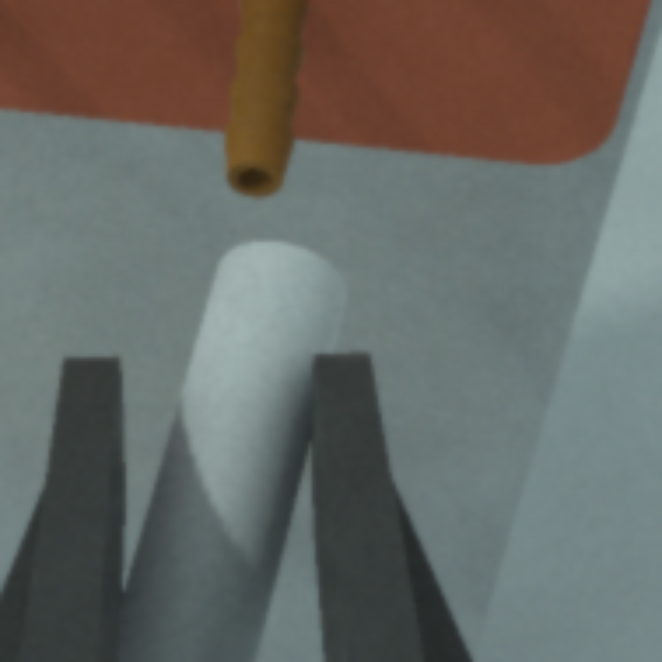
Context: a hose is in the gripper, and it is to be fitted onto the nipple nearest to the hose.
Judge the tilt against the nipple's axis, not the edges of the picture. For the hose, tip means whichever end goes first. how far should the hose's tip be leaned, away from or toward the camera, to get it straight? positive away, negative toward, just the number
-2°
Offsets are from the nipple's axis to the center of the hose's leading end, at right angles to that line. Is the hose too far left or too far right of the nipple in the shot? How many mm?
Right, 3 mm
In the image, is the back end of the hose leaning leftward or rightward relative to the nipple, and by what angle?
Leftward, 7°
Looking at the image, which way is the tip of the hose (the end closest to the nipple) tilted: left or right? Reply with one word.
right
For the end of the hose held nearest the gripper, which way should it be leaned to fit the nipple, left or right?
right
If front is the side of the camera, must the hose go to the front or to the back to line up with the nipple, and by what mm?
To the back, 6 mm.
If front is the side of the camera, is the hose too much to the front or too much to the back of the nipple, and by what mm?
Too much to the front, 6 mm.
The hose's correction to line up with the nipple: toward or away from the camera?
Away
